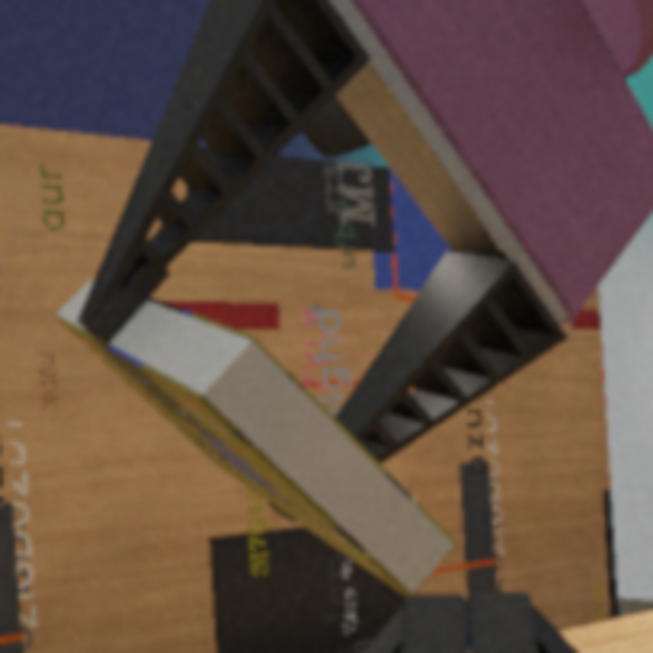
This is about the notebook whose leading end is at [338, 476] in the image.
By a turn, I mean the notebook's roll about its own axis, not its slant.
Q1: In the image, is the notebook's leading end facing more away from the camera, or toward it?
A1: toward
